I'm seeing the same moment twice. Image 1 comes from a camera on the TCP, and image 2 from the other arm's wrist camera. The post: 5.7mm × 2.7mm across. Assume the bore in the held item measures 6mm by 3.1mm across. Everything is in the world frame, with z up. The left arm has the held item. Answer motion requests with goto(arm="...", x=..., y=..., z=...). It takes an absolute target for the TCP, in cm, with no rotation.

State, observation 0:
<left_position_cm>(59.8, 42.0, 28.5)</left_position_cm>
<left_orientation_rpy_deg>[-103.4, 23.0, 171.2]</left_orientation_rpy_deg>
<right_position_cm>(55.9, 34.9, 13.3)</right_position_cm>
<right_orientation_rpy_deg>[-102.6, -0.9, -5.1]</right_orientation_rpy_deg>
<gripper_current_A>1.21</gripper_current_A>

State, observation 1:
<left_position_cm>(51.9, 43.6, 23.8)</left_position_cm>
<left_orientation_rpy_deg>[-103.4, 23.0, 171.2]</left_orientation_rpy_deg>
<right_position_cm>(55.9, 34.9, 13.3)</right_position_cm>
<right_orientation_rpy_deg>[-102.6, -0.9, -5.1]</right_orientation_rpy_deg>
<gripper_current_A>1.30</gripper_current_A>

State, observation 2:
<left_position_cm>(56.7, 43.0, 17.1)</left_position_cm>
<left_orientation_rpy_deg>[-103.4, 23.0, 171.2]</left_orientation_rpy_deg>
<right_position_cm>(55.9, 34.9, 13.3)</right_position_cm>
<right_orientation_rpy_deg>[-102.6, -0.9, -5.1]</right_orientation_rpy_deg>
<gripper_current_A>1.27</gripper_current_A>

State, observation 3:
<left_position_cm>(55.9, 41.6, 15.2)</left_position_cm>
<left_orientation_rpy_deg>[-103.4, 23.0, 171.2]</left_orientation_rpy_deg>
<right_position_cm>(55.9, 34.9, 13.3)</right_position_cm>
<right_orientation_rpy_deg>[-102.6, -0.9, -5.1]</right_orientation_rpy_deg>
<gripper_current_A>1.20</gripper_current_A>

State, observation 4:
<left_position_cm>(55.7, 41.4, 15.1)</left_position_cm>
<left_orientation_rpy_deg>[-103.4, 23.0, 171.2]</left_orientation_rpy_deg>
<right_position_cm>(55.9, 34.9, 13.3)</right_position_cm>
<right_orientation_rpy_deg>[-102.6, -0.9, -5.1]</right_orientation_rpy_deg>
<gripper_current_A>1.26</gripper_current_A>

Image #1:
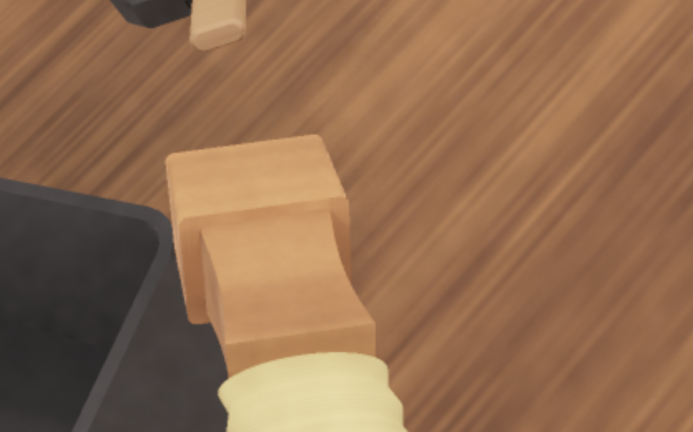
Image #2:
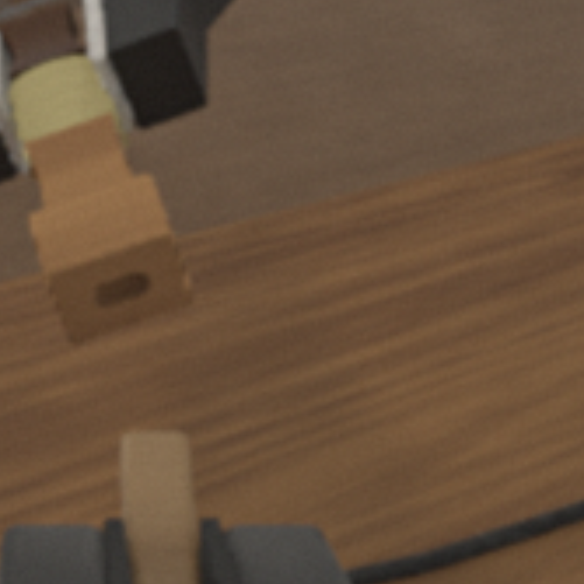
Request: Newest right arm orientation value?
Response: [-102.6, -0.9, -5.1]
